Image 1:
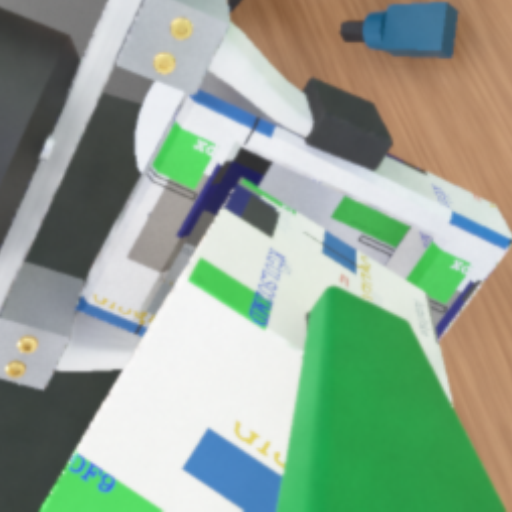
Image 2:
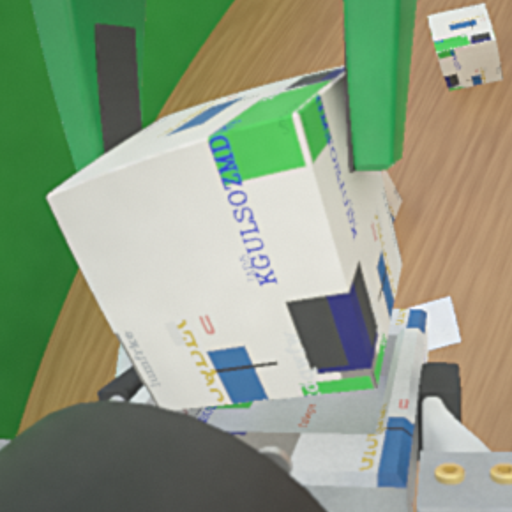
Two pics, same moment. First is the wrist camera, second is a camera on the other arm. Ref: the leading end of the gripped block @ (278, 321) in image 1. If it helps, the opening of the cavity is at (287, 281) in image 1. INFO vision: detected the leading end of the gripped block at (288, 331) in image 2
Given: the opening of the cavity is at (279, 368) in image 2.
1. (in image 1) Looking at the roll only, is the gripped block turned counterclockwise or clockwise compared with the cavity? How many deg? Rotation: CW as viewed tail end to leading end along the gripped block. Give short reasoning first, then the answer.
Across its leading end, its midline runs from (188, 263) to (369, 380)
Matched to the cavity, that would run from (186, 266) to (371, 376)
So it's rolled about 2° clockwise
Answer: 2° clockwise

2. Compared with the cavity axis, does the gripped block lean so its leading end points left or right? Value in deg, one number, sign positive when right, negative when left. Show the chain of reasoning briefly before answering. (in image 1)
Leading end at (278, 321)
30 mm back along its center line: (258, 407)
If it were straight, that would be at (278, 445)
The difference has a component of 19.4 px left
At about 5.73 px/mm, that's 19.4 / 5.73 = 3.4 mm
Its tail end leans asin(3.4 / 30) = 7° that way, so its leading end points right
Answer: 7

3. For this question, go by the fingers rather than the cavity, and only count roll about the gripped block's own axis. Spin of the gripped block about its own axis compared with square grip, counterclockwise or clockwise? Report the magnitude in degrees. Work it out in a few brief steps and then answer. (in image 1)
Across its leading end, its midline runs from (188, 263) to (369, 380)
Square in the fingers, that would run from (189, 261) to (368, 381)
So it's rolled about 1° counterclockwise
Answer: 1° counterclockwise

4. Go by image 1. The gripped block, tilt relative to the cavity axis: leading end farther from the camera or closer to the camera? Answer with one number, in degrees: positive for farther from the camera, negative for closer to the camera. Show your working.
Leading end at (278, 321)
30 mm back along its center line: (258, 407)
If it were straight, that would be at (278, 445)
The difference has a component of 32.1 px closer to the camera
At about 4.4 px/mm, that's 32.1 / 4.4 = 7.3 mm
Its tail end leans asin(7.3 / 30) = 14° that way, so its leading end points farther from the camera
Answer: 14

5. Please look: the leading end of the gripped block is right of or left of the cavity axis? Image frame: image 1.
Left

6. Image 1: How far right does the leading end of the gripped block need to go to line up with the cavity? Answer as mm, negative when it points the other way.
2.2
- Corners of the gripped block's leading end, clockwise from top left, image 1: (241, 176), (427, 293), (314, 463), (137, 347)
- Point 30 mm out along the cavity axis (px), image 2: (263, 239)
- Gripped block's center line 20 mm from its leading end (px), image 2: (258, 250)
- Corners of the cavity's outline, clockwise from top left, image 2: (218, 329), (397, 327), (373, 428), (135, 423)
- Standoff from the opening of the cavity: 9.5 mm
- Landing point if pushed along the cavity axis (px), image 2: (293, 370)
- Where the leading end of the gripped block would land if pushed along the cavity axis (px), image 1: (277, 291)
